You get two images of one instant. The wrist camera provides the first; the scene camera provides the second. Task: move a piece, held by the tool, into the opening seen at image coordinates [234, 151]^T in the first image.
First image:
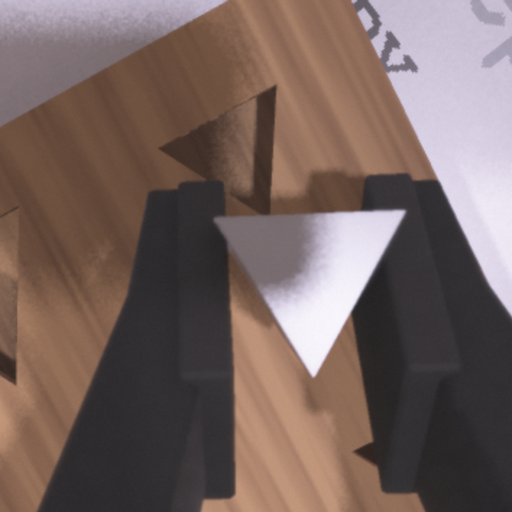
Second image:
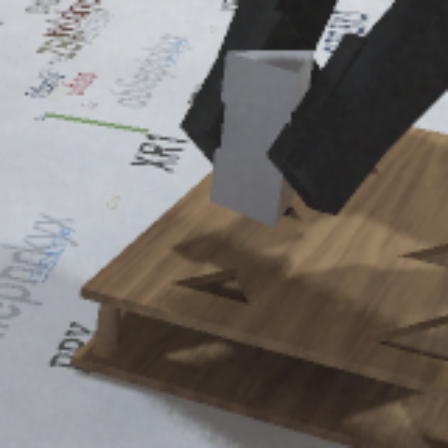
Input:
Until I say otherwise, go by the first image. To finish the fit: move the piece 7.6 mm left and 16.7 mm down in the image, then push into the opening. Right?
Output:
No. That move goes the wrong way. Tilt the piece's top 2° left, pivoting on its lower end. Roll it 25° counterclockwise, as seen from its top. Move the piece 7.6 mm left and 16.7 mm up in the image. Then push it straight in.
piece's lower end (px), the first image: (285, 263)
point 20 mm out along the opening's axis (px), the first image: (232, 140)
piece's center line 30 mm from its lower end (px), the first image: (306, 268)
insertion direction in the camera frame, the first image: [0.06, -0.14, 0.99]
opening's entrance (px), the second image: (220, 285)
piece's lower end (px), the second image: (258, 209)
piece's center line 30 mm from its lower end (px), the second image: (276, 78)
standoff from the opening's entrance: 12.5 mm
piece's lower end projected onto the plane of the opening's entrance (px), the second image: (249, 259)
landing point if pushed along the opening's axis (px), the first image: (282, 260)
